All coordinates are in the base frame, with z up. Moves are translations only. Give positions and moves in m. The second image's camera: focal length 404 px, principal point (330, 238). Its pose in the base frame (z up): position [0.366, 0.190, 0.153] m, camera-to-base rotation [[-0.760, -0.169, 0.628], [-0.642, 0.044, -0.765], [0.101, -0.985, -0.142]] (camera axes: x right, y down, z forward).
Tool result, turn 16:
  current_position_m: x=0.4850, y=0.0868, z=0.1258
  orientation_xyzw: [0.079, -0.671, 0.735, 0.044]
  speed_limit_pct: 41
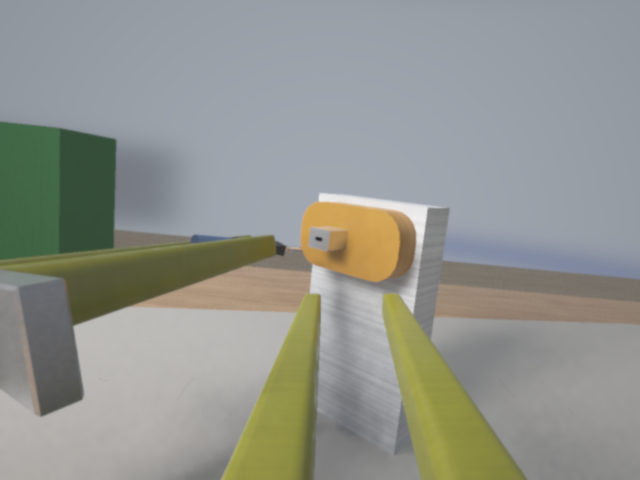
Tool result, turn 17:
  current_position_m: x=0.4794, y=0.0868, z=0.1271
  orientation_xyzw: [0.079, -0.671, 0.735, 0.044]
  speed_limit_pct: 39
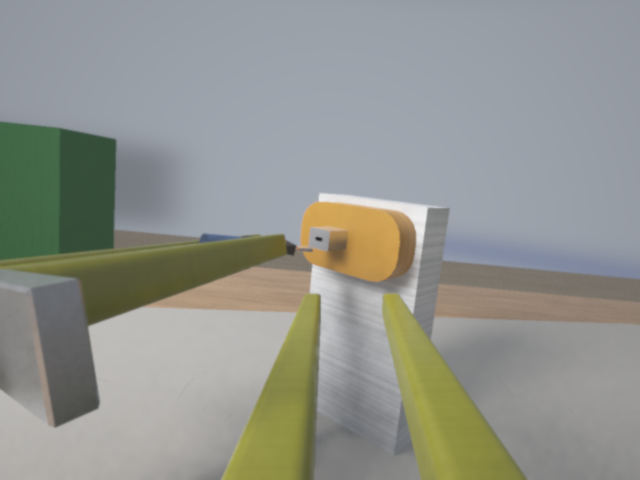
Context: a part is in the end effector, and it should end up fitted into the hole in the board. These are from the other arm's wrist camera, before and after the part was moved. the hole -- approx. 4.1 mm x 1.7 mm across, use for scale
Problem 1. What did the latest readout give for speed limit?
39%
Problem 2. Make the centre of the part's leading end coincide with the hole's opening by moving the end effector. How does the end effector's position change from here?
x=-0.0034, y=-0.0010, z=0.0049
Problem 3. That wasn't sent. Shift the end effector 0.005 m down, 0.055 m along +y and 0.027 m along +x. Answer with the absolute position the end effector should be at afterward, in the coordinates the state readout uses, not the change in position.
x=0.5064, y=0.1418, z=0.1221
